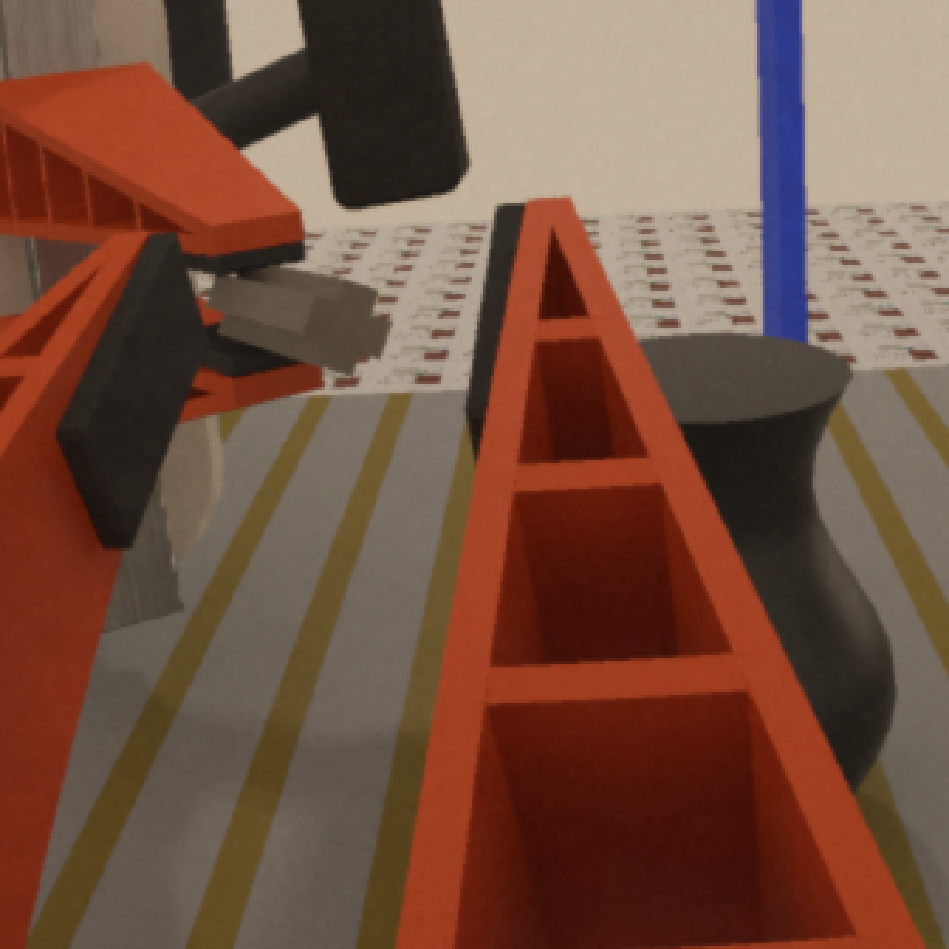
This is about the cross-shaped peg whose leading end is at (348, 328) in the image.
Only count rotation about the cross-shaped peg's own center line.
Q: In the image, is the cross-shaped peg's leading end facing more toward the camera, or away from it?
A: toward
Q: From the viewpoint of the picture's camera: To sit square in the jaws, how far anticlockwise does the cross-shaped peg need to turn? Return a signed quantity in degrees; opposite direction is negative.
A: 27.3
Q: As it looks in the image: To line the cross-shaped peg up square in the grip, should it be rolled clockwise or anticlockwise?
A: anticlockwise
